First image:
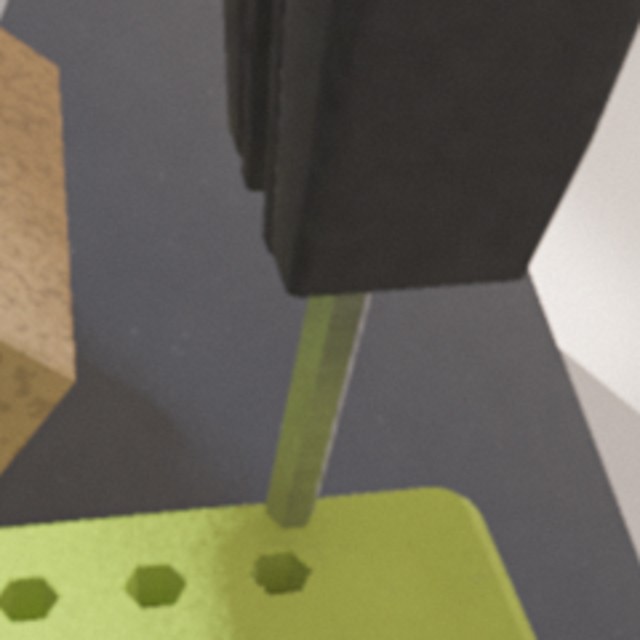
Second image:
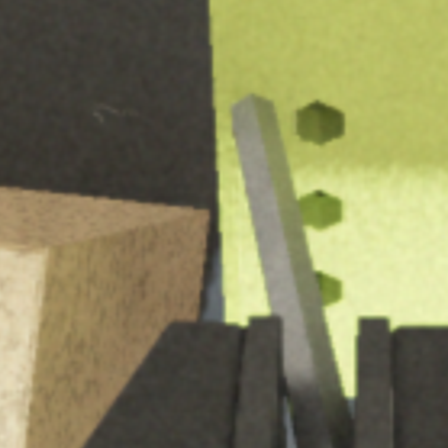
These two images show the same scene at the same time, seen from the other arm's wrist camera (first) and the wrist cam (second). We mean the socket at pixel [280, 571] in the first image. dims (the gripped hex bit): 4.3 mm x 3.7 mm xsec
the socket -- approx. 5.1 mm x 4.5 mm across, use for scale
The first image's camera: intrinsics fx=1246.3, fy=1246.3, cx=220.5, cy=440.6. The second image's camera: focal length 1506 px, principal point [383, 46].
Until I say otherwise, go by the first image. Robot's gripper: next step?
Swing the gripped hex bit's tail end 5° left and 10° away from the camera, pivoting on its tip. Move the gripped hex bit 6.1 mm towards the camera. Then slide it straight in.
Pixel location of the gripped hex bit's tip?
[289, 511]
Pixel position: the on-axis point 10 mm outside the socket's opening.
[287, 481]
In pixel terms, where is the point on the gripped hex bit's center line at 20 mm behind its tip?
[327, 352]
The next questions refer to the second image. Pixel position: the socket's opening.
[318, 124]
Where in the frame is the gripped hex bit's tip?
[252, 111]
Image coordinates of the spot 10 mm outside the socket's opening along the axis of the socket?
[314, 196]
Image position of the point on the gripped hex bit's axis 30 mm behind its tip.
[304, 345]
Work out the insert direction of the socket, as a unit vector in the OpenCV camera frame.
[0.00, -0.56, 0.83]
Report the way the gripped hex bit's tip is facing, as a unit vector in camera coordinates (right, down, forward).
[-0.20, -0.52, 0.83]
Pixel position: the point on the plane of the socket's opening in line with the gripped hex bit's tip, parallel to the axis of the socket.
[252, 106]
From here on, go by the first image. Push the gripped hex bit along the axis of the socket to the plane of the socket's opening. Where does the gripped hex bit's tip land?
[288, 517]
